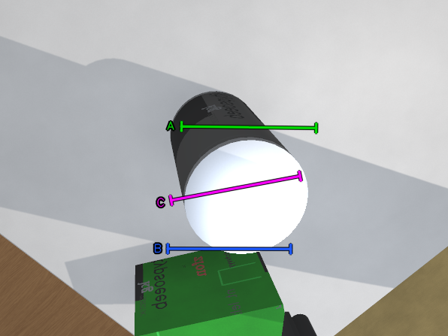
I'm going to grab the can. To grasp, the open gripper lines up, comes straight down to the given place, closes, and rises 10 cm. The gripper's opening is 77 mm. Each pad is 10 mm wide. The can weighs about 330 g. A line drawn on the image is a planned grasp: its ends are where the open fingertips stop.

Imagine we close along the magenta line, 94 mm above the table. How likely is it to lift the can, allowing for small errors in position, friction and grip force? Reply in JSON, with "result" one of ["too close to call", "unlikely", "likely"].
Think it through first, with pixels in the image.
Open fingertips: (171, 200) and (300, 176)
Way in: clear.
The fingers overlap it by 28 mm from their tips.
Width at the pads: 65 mm
Once gripped, the pads press on it head-on.
Weight: about 330 g
Center of mass: (226, 160), 6 mm horizontally from the middle of where it's gripped
The pads can hold that.
Answer: {"result": "likely"}
